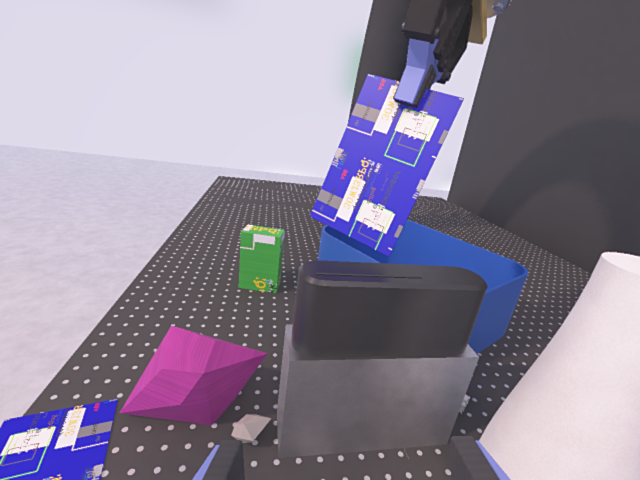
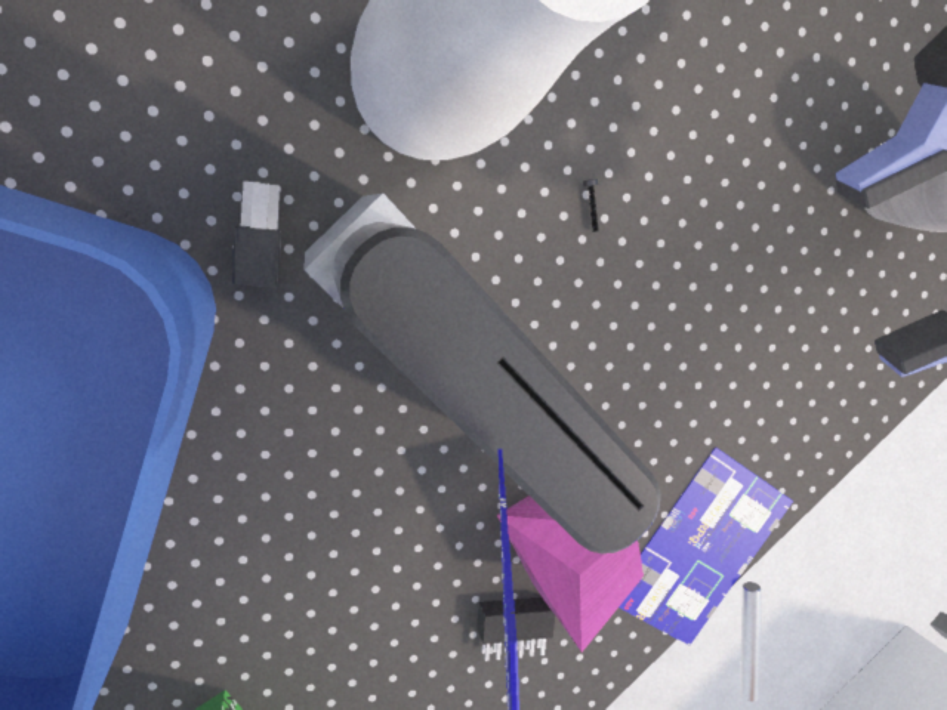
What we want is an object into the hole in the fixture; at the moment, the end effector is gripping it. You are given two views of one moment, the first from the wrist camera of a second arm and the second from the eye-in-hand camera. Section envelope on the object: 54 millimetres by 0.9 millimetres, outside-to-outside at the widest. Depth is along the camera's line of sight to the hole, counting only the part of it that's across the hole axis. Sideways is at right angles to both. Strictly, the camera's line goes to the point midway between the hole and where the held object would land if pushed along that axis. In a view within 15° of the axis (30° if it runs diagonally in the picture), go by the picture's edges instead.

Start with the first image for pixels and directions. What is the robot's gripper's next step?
Tilt the object's back end 14° to the left and 11° toward the viewer, pivoting on its tip. Twist it 41° anticlockwise, as seen from its back end. Move the object 0.016 m to the right and 0.028 m toward the viewer. Then push it straight in.
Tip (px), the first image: x=347, y=235
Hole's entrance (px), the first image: x=370, y=275
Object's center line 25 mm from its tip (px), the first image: x=365, y=194
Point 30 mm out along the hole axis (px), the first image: x=382, y=217
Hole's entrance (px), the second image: x=574, y=438
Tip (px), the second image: x=504, y=566
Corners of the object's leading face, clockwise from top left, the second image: x=498, y=455, x=502, y=454, x=509, y=674, x=505, y=674
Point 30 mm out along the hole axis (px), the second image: x=633, y=489
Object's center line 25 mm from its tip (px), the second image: x=506, y=617
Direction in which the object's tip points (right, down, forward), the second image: [0.03, -0.07, 1.00]
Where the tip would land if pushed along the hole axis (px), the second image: x=493, y=547
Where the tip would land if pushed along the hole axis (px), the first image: x=344, y=249
